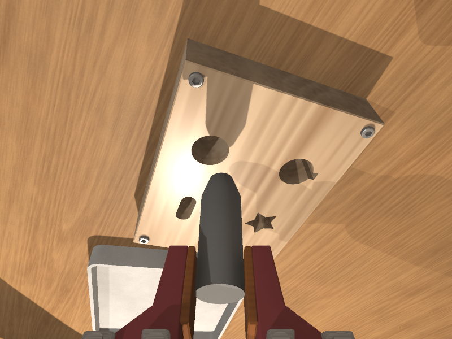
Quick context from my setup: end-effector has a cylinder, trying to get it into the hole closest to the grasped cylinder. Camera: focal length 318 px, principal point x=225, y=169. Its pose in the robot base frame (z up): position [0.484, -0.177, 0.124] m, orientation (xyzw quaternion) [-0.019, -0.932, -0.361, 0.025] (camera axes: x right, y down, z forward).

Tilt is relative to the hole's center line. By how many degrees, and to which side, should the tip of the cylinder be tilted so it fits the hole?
3° to the left
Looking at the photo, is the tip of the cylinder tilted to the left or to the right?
To the right.
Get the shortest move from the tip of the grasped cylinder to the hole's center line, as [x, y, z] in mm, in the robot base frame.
[4.1, -6.0, 0.0]
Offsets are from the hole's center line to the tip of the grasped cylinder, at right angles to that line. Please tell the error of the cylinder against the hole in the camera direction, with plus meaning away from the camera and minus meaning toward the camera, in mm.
+6 mm
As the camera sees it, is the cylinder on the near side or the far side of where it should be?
the far side
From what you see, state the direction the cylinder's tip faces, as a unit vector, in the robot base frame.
[-0.06, -0.07, -1.00]
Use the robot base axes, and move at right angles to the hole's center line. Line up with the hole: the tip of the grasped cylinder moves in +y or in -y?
-y
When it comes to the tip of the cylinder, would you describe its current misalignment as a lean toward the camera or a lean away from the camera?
Toward
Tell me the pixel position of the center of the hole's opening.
x=210, y=150
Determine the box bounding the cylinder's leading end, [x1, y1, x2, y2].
[209, 172, 233, 188]
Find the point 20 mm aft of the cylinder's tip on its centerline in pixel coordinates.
x=220, y=220
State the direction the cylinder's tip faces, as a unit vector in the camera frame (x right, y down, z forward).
[0.00, -0.73, 0.69]
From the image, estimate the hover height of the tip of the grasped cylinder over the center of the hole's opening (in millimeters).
13
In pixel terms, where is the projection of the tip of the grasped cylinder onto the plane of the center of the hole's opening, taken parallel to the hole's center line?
x=219, y=160
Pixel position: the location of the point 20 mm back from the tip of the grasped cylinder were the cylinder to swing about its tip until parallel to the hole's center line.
x=223, y=217
